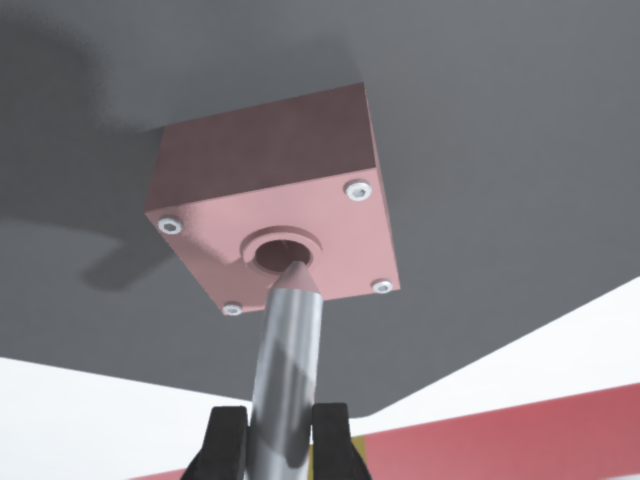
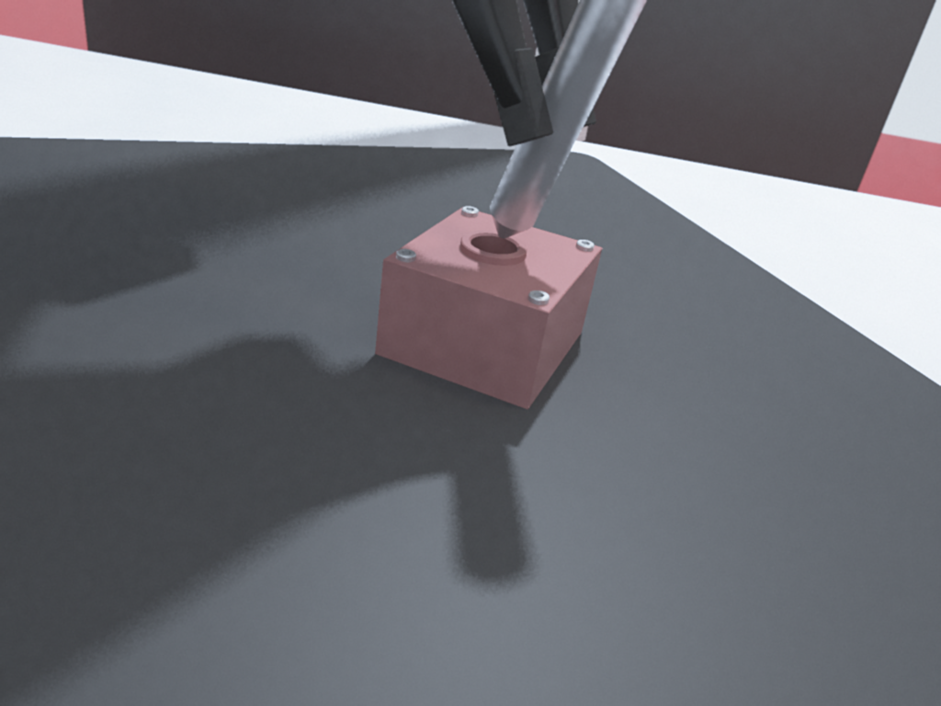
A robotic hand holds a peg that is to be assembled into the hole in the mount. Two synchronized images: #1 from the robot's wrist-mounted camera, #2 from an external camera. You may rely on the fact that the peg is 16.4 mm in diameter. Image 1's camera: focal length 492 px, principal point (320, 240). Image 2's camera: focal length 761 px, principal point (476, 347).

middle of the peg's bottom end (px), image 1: (298, 262)
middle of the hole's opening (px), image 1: (282, 258)
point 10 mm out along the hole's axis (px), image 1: (282, 286)
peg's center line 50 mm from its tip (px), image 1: (278, 445)
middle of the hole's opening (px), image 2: (494, 243)
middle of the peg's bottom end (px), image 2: (502, 235)
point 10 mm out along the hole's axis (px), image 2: (498, 216)
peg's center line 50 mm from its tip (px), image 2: (558, 115)
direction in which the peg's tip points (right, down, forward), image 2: [-0.32, 0.63, 0.71]
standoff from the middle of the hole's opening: 1.8 mm
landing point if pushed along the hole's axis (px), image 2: (501, 239)
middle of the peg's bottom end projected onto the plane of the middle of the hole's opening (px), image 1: (298, 257)

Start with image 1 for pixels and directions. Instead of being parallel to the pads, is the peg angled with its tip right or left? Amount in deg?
right, 7 degrees

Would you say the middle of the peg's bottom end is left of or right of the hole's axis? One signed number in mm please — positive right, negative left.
+4.7

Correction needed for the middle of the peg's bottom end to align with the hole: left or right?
left

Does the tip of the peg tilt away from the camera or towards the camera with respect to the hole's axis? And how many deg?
towards, 19 degrees

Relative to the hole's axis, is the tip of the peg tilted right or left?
right

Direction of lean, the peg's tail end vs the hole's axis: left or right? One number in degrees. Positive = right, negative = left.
-6

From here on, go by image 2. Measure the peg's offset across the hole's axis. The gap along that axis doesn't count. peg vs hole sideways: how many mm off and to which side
2.3 mm, right
